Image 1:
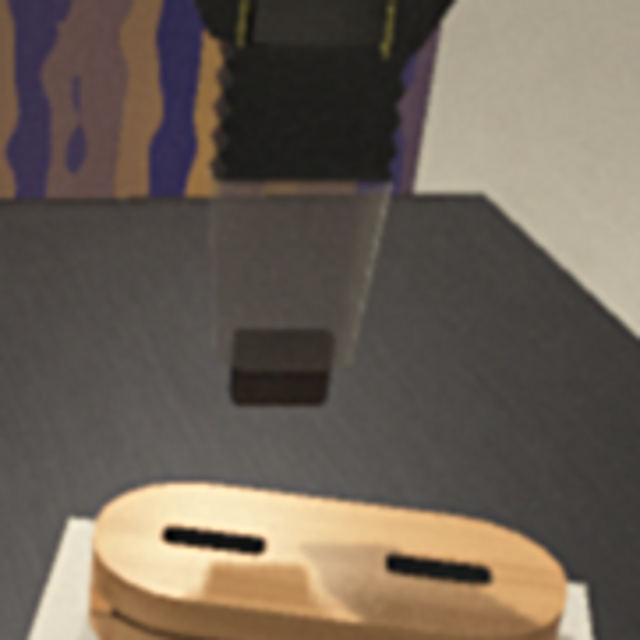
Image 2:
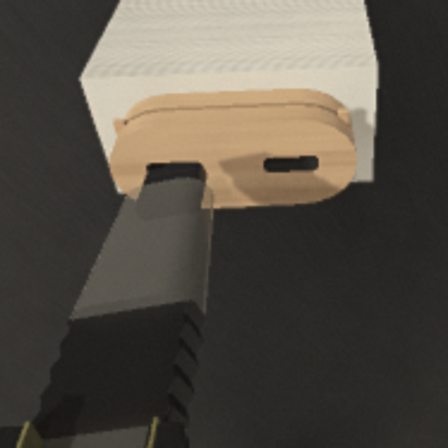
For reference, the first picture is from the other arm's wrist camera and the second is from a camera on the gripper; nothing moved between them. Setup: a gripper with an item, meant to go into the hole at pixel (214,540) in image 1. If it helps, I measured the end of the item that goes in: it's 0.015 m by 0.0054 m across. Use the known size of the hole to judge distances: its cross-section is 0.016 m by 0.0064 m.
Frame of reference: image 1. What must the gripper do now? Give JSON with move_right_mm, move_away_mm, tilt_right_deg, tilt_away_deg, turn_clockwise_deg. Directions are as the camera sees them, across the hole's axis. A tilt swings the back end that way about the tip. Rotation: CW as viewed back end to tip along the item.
{"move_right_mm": -6.9, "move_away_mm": -17.0, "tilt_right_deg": 2, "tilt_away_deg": 0, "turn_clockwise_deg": 14}
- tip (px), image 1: (277, 399)
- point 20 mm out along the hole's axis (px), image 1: (228, 420)
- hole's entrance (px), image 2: (174, 169)
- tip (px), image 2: (177, 173)
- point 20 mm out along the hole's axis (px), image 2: (160, 231)
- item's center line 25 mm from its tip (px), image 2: (151, 269)
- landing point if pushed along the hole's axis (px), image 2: (188, 125)
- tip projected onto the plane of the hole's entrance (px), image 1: (265, 492)
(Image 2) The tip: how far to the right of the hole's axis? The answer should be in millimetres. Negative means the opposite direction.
1
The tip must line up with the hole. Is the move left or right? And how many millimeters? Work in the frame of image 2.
1 mm left
